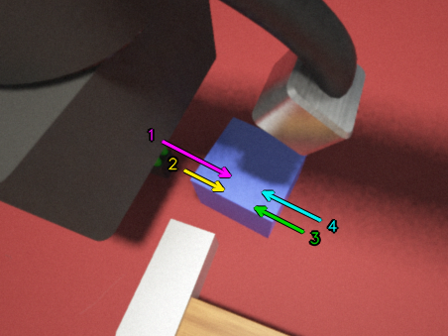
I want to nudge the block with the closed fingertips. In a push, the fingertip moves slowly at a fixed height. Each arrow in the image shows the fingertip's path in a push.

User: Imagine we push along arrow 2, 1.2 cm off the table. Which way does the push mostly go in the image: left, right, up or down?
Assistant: right

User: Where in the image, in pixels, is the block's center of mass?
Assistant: (250, 178)

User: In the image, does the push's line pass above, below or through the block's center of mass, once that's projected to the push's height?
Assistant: Below it

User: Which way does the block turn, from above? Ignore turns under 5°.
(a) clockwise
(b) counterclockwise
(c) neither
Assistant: b
